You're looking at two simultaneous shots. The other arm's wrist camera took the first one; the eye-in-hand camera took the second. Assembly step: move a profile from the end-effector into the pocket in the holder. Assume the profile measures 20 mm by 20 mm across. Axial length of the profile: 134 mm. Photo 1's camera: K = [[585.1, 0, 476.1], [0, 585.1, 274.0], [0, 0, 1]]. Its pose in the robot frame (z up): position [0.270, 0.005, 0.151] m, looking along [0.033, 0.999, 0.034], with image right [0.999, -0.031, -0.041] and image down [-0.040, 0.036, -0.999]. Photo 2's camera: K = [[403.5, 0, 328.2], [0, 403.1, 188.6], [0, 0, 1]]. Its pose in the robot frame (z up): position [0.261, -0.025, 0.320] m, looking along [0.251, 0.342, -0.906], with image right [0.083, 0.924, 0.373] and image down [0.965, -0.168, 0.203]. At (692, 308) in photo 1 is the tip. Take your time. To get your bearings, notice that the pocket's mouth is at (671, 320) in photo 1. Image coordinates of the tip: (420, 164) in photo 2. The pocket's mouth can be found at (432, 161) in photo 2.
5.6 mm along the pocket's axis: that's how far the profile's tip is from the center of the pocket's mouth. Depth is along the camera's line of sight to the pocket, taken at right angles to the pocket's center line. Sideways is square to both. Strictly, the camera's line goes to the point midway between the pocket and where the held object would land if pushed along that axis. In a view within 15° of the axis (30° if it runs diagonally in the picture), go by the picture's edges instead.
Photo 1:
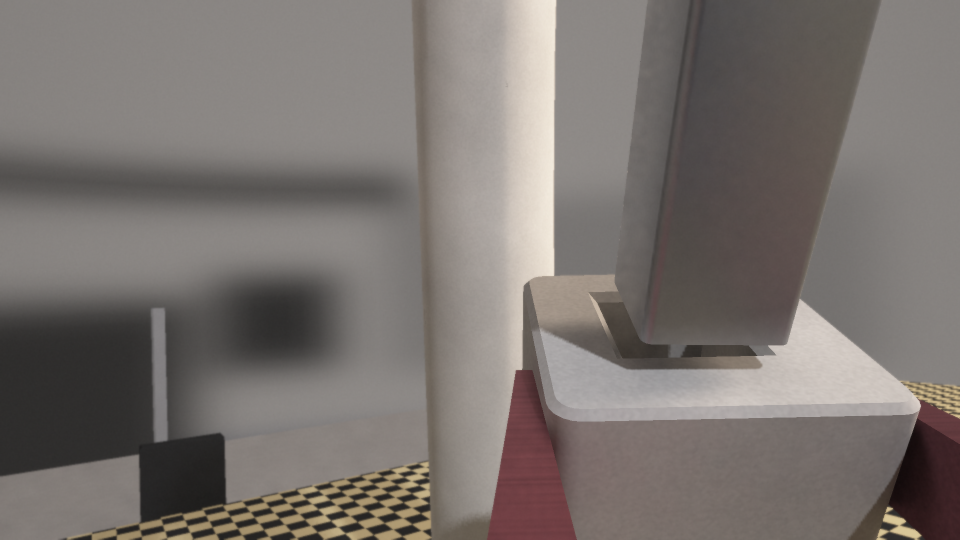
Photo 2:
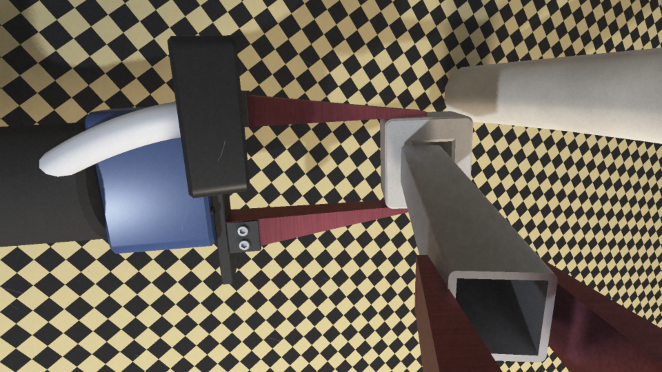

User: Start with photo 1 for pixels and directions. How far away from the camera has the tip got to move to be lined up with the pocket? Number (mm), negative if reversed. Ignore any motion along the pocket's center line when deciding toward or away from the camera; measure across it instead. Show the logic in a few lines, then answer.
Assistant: Photo 1: tip at (692, 308), pocket at (671, 320)
Photo 2: tip at (420, 164), pocket at (432, 161)
Let g be the gap along the axis, d the offset away from photo 1's camera, and s the offset to the right in photo 1
s ≈ 2.9 mm
In photo 1 it looks 2.2 mm out along the axis: 0.9 g + 0.44 d - 0.01 s = 2.2
In photo 2 it looks -3.0 mm out along the axis: 0.27 g + 0.87 d + 0.4 s = -3.0
Solving: g = 5.7 mm, d = -6.5 mm
So: 6.5

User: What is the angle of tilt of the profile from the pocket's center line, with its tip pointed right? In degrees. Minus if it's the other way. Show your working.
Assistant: Tip at (692, 308)
30 mm back along its center line: (731, 101)
If it were straight, that would be at (721, 100)
The difference has a component of 9.9 px right
At about 8.41 px/mm, that's 9.9 / 8.41 = 1.2 mm
Its rear end leans asin(1.2 / 30) = 2° that way, so its tip points left
So: -2

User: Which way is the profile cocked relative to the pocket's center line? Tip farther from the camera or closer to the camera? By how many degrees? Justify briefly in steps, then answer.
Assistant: Tip at (692, 308)
30 mm back along its center line: (731, 101)
If it were straight, that would be at (721, 100)
The difference has a component of 1.1 px closer to the camera
At about 0.91 px/mm, that's 1.1 / 0.91 = 1.2 mm
Its rear end leans asin(1.2 / 30) = 2° that way, so its tip points farther from the camera
So: farther, 2 degrees

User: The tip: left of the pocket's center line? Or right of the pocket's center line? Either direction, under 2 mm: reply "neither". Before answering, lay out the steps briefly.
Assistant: Tip at (692, 308), pocket at (671, 320)
Gap along the axis ≈ 5.6 mm
Pushed straight in, it lands at (688, 341)
Its miss has a component of 19.1 px right
Scale that way ≈ 6.69 px/mm
Offset = 19.1 / 6.69 = 2.9 mm
So: right
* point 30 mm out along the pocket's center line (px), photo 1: (694, 135)
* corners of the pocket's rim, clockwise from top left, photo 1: (597, 295), (710, 292), (762, 350), (624, 353)
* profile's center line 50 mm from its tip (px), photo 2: (434, 193)
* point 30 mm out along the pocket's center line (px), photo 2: (445, 174)
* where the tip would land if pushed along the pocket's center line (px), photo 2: (418, 162)

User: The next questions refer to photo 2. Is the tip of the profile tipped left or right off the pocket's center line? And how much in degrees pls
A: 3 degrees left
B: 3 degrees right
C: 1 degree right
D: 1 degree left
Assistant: B

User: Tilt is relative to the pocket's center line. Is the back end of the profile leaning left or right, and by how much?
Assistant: Left, 3°
